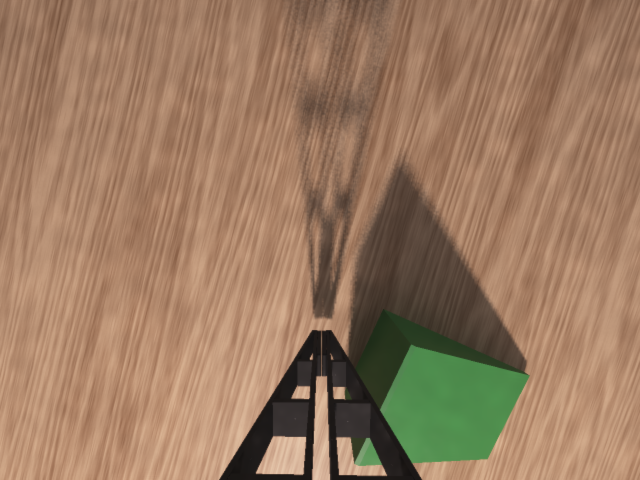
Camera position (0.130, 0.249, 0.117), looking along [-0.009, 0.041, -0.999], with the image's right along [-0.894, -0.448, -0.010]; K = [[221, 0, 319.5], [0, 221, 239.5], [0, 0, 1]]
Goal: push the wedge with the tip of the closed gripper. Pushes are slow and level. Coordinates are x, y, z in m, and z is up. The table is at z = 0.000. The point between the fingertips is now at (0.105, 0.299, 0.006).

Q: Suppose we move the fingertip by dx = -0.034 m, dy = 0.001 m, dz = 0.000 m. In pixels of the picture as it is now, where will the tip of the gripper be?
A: (380, 369)

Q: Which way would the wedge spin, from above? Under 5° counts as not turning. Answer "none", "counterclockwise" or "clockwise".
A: none
